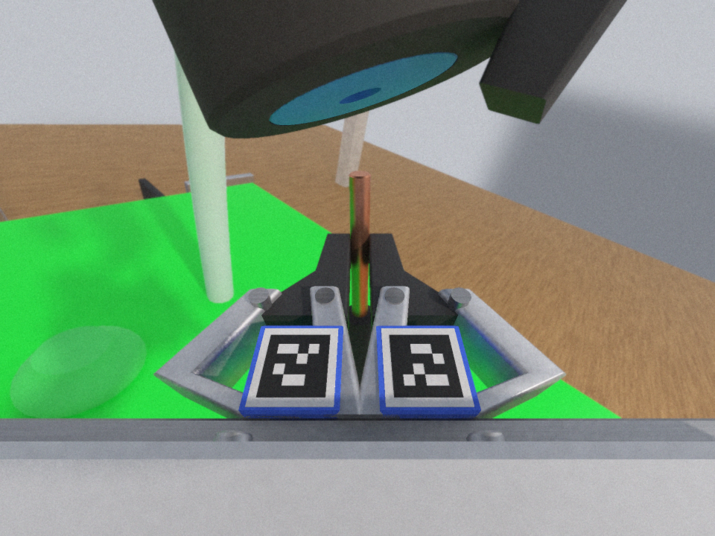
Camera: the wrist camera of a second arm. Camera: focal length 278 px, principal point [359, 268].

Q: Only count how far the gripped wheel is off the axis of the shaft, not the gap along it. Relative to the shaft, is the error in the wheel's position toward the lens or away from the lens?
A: Toward the lens
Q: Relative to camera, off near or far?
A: Near
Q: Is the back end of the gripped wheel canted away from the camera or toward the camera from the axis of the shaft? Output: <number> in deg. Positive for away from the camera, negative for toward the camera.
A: +13
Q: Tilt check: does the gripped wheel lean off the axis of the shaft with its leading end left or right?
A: right
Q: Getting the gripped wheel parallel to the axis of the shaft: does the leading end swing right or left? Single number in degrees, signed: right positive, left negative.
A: -16
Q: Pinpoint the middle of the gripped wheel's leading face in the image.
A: [360, 96]
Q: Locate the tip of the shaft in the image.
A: [359, 173]
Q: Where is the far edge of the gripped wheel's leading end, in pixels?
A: [365, 112]
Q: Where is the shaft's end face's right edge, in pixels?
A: [370, 173]
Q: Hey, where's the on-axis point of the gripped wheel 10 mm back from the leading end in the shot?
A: [340, 15]
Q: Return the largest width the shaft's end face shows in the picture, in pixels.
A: 22 px
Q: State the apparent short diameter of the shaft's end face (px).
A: 7 px
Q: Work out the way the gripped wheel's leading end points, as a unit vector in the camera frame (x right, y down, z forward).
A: [0.27, 0.89, 0.37]
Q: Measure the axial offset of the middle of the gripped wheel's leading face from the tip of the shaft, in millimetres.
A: 19 mm
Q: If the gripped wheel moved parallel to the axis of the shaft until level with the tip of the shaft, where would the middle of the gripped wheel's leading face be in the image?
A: [360, 212]
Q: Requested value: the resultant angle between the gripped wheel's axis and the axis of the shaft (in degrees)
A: 20 degrees
